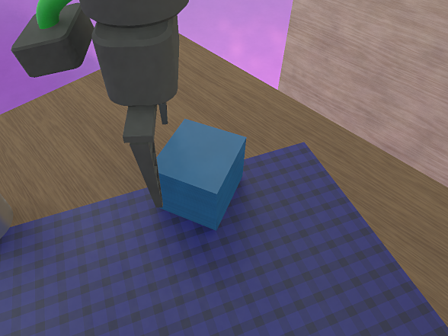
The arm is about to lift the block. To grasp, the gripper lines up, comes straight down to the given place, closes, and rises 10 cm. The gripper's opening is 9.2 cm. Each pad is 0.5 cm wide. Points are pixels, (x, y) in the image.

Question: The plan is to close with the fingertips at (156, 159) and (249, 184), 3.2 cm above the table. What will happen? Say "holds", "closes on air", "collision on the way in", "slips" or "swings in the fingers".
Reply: holds
